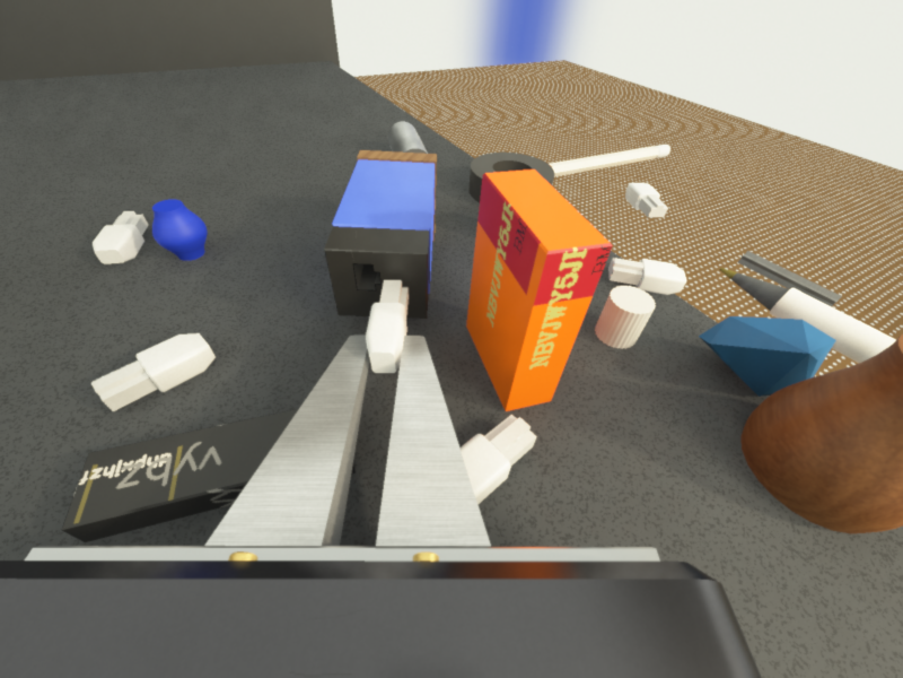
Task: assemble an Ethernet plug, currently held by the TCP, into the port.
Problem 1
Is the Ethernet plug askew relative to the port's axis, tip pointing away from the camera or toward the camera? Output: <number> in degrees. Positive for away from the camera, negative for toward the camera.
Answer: 0
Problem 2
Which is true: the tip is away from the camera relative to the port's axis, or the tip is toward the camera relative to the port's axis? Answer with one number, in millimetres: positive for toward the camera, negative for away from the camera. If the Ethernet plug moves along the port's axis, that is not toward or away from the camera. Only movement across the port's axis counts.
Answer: -1.9
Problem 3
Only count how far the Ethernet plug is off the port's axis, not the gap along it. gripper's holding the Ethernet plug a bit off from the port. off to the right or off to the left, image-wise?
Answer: to the right
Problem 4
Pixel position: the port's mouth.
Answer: (364, 277)
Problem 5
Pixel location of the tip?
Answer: (394, 291)
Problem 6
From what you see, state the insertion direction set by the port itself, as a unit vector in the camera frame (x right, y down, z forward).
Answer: [0.00, -0.72, 0.70]
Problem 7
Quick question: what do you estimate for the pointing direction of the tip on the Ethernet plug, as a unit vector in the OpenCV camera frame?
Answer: [0.00, -0.72, 0.70]
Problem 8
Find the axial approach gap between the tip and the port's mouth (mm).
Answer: 2.4 mm
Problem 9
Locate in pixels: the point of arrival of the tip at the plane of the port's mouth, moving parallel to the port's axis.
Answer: (394, 288)
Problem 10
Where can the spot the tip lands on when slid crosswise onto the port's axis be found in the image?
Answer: (363, 281)
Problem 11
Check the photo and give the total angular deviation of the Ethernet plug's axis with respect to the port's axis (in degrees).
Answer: 0 degrees
